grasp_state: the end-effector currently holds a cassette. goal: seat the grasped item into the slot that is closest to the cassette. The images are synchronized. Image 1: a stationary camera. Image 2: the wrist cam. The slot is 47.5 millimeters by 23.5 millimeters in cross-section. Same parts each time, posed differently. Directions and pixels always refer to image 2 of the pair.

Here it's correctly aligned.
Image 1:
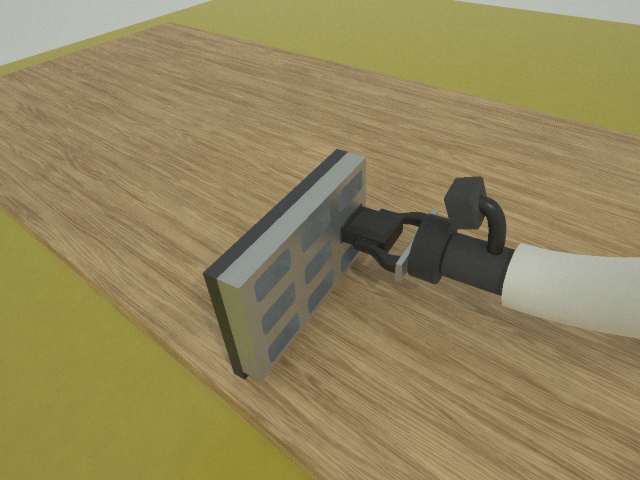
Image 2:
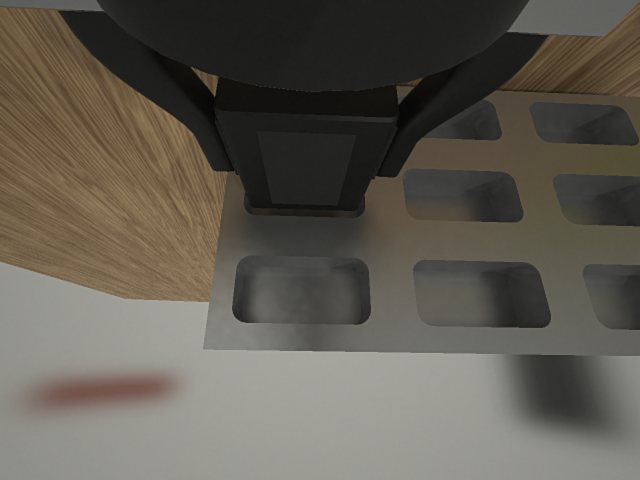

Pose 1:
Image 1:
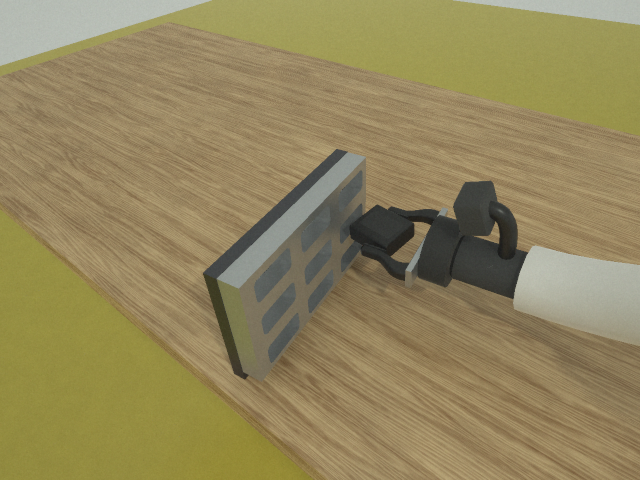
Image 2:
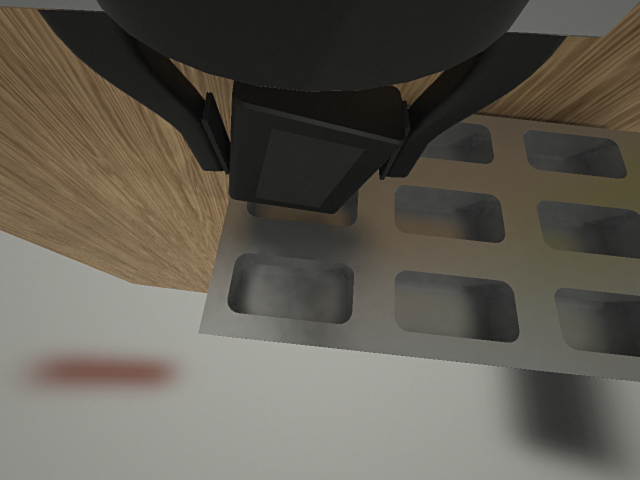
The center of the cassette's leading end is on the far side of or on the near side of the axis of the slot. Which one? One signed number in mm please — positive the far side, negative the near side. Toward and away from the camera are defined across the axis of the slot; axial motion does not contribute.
-1.0

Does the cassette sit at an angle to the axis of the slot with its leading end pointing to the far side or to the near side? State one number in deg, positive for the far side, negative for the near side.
3.0

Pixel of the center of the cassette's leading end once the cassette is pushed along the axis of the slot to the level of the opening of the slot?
[287, 199]

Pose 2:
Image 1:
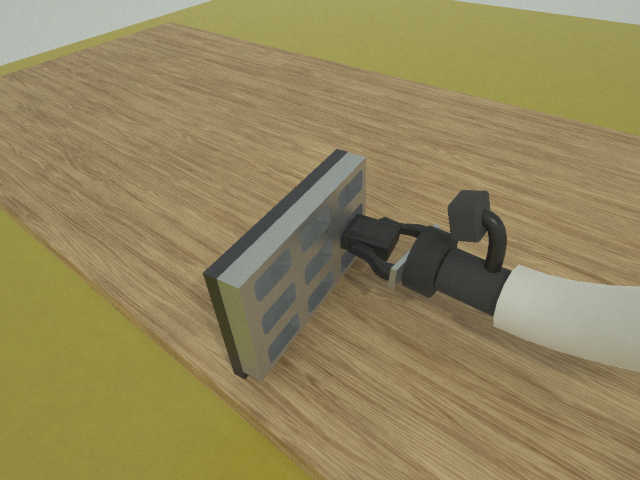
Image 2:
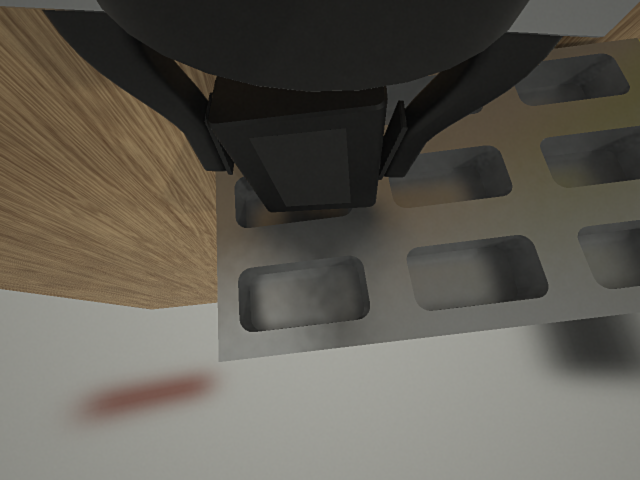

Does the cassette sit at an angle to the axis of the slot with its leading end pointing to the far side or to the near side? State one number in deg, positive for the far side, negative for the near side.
-4.7

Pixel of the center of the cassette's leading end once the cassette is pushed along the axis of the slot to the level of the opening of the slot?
[320, 193]

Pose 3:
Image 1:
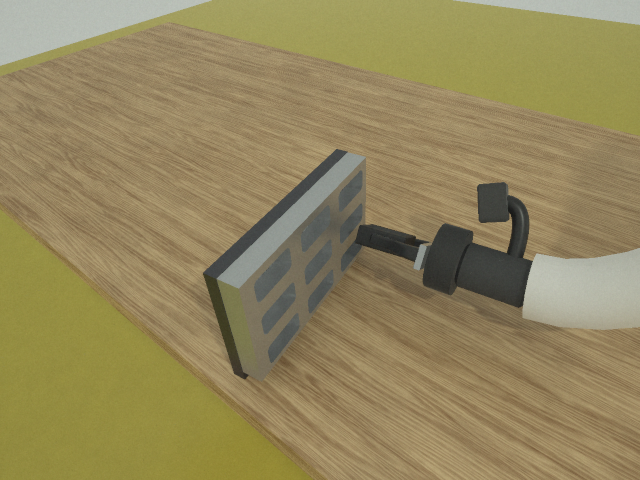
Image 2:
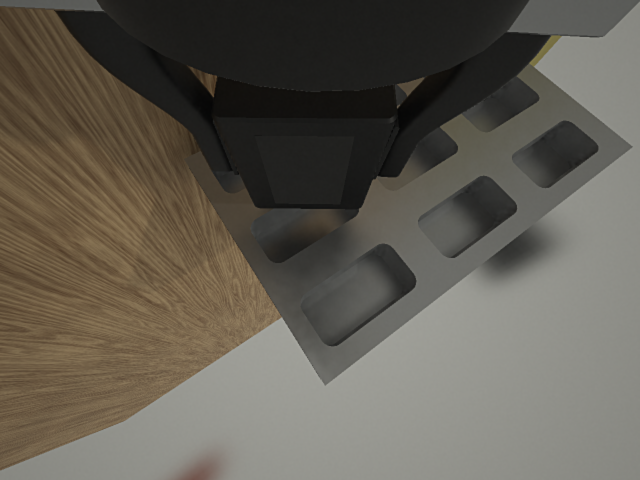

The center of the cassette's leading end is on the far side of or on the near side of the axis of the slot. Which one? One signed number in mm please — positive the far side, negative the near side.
5.6

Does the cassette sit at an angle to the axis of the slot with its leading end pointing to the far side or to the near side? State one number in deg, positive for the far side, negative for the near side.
1.7

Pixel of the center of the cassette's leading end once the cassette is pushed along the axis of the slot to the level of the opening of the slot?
[307, 206]
